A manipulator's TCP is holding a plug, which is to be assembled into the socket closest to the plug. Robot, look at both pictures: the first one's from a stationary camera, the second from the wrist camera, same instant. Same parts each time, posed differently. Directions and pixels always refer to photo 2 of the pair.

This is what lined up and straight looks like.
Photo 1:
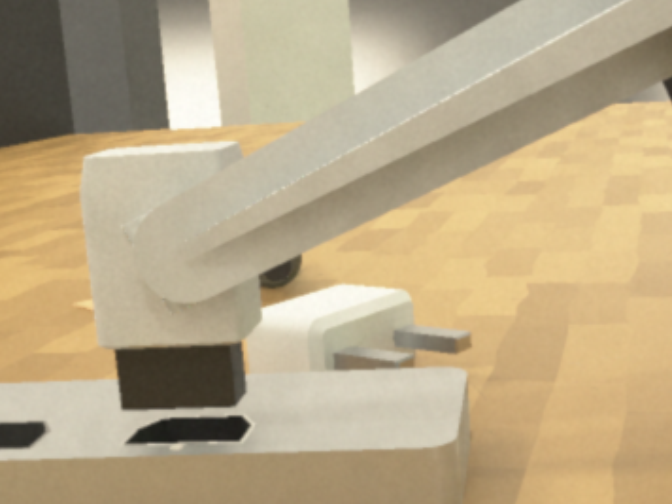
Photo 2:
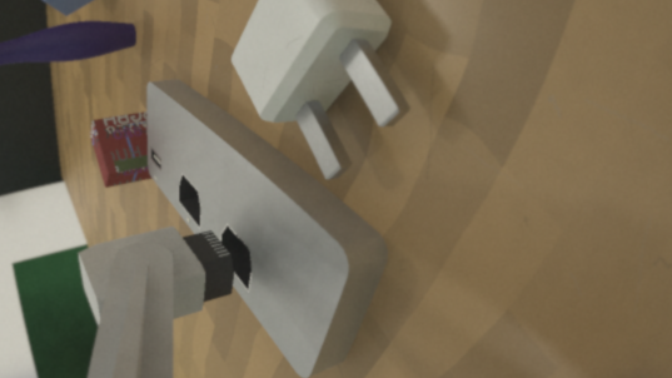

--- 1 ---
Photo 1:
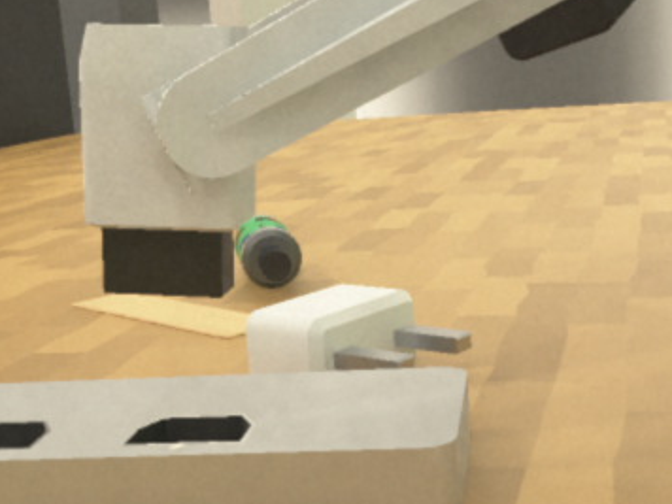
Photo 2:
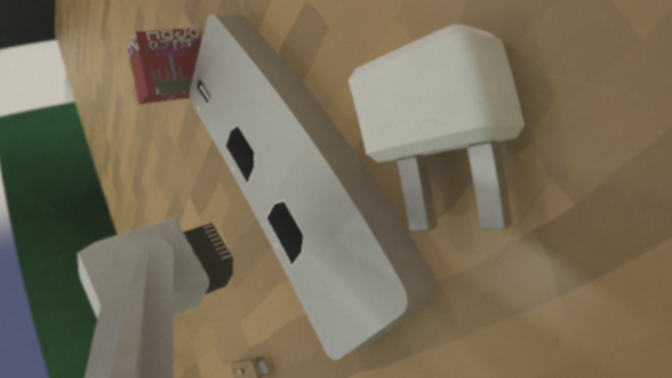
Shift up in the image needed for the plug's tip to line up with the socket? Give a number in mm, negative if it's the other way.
1
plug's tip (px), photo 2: [217, 251]
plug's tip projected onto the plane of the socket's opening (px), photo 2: [283, 234]
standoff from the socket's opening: 27 mm

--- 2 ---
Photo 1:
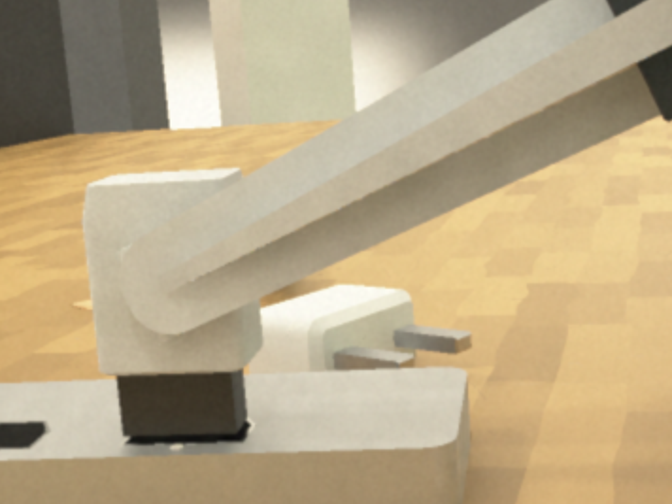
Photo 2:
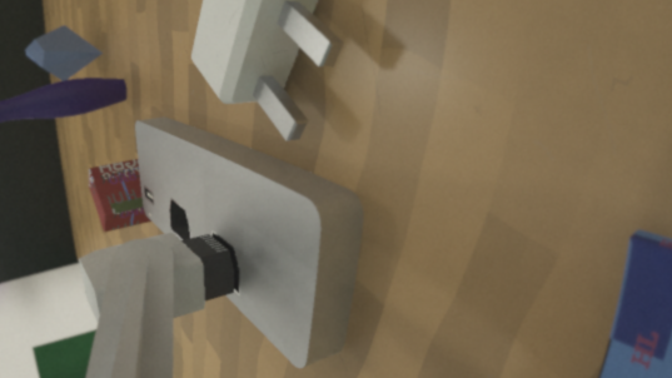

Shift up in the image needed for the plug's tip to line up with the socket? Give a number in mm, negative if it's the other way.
0
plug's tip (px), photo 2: [219, 260]
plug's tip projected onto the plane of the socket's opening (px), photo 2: [223, 259]
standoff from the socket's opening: 1 mm

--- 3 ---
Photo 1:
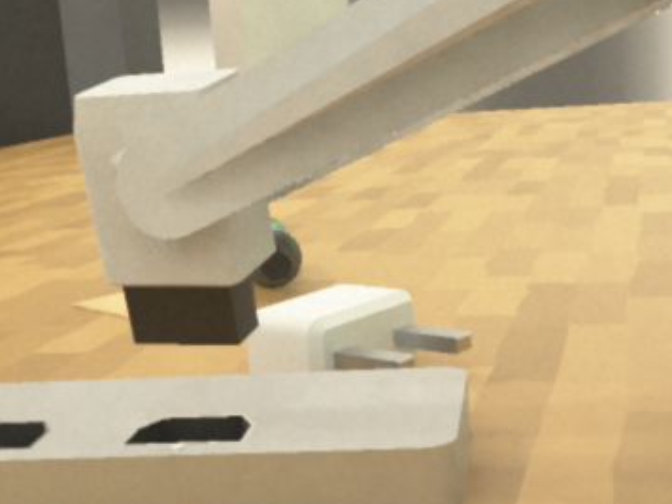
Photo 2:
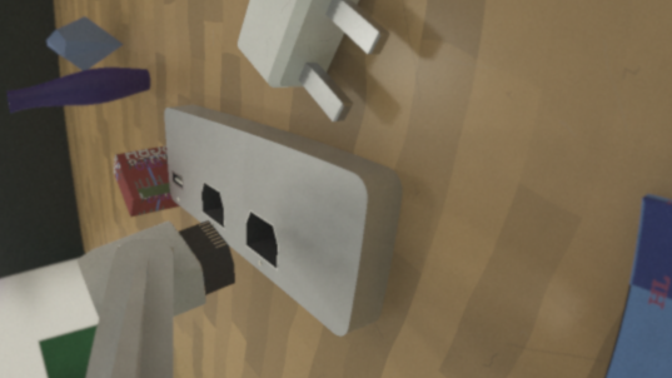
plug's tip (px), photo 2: [220, 248]
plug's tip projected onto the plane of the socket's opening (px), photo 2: [266, 236]
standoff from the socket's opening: 18 mm

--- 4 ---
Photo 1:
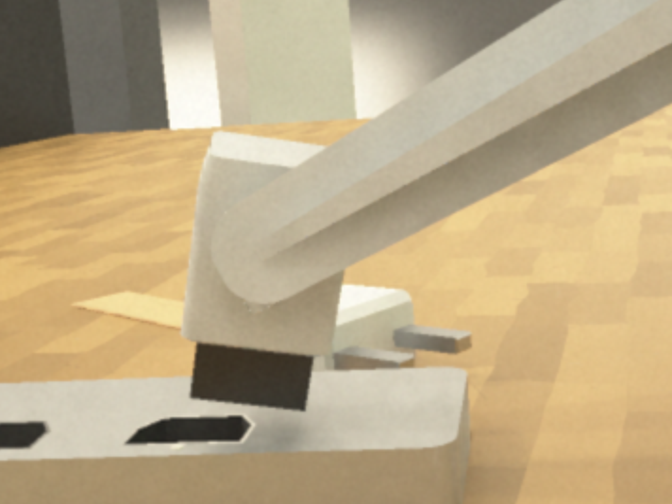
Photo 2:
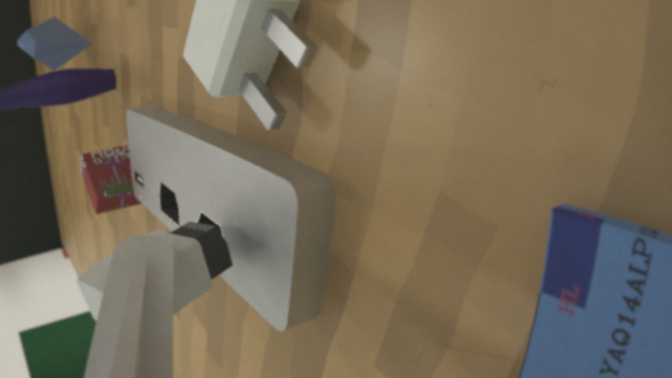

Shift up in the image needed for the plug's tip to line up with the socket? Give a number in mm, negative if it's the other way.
2
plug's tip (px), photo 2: [208, 242]
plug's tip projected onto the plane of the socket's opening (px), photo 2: [224, 237]
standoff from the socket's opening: 6 mm

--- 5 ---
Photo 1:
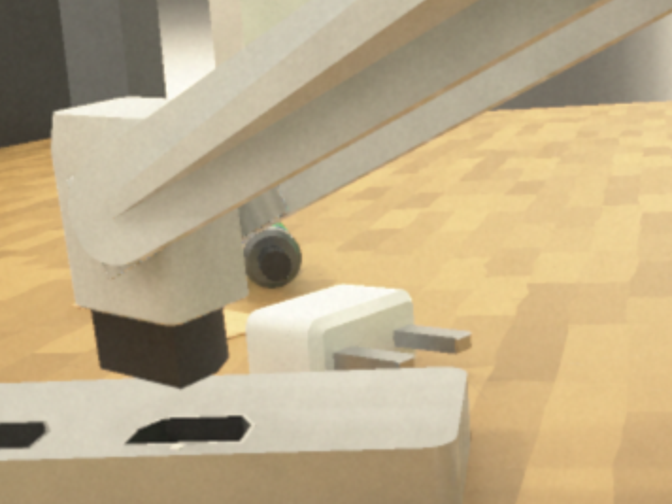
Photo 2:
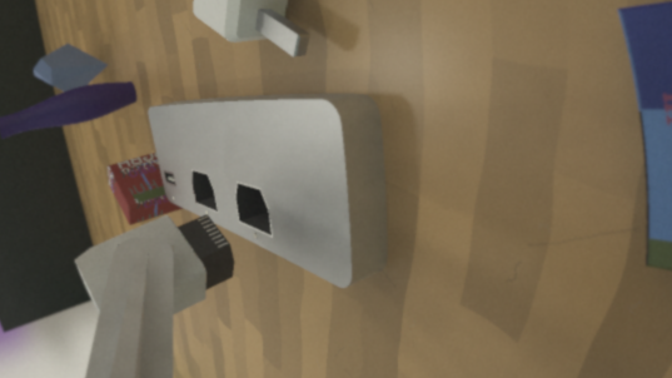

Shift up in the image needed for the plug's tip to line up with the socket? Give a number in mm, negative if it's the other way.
8
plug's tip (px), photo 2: [218, 242]
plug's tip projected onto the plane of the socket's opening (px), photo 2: [254, 229]
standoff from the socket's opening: 14 mm
